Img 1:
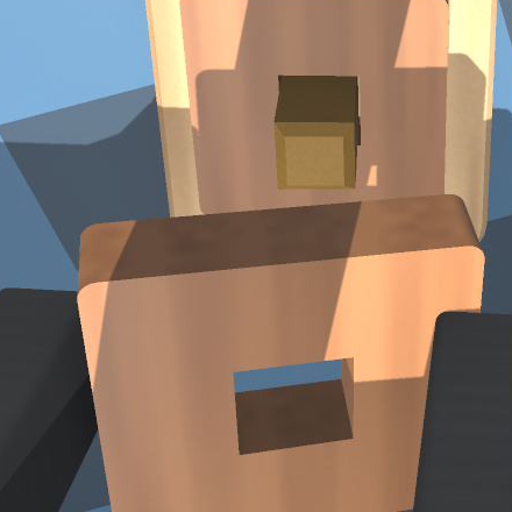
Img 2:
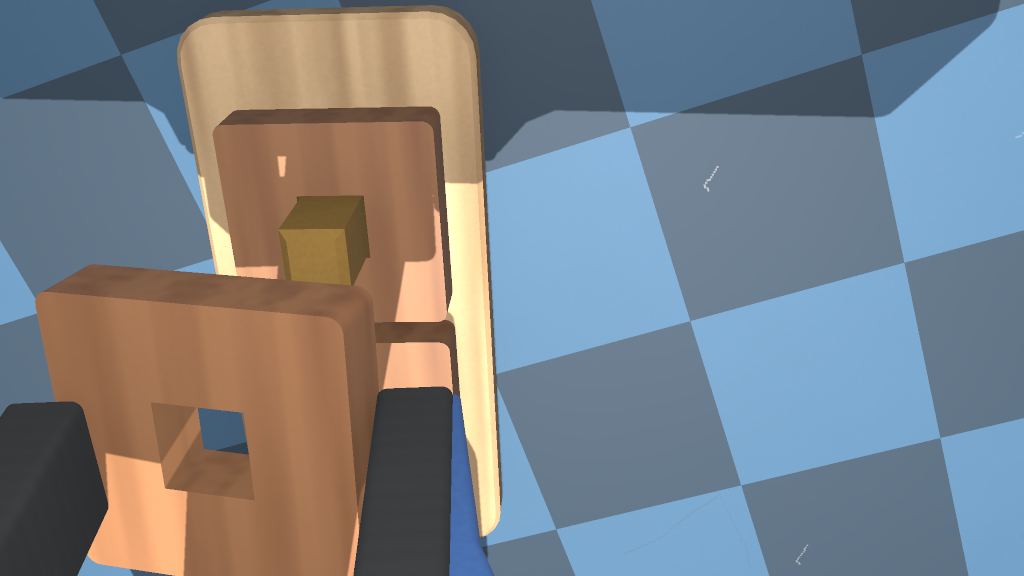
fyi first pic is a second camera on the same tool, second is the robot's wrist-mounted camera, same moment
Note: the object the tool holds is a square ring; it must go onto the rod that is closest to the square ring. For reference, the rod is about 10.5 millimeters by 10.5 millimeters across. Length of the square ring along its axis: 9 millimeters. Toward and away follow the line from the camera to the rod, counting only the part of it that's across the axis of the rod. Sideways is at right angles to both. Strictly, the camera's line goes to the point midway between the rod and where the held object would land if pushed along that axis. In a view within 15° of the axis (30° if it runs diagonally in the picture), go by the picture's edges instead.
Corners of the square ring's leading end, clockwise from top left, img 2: (81, 262), (372, 286), (391, 557), (129, 520)
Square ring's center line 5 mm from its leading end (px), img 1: (291, 379)
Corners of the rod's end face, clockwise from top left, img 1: (284, 136), (343, 136), (344, 185), (287, 185)
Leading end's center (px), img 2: (240, 413)
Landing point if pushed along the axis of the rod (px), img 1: (308, 154)
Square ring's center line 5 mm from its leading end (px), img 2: (220, 434)
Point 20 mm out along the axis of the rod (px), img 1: (306, 244)
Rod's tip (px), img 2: (313, 263)

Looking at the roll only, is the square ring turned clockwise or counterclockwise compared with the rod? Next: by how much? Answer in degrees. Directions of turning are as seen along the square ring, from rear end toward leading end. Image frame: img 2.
1 deg clockwise
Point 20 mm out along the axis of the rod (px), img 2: (279, 323)
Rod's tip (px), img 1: (314, 161)

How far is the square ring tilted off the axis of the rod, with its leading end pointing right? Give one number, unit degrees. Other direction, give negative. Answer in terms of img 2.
10

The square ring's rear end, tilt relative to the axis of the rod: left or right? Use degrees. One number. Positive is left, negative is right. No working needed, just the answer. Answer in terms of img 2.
10
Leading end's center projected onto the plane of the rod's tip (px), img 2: (319, 270)
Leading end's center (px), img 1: (286, 346)

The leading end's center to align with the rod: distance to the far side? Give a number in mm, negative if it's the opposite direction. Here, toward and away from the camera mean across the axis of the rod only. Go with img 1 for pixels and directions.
1.1

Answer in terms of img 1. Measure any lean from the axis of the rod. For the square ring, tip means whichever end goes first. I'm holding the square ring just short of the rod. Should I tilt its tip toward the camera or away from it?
Away from the camera.

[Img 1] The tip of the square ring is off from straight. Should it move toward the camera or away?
away
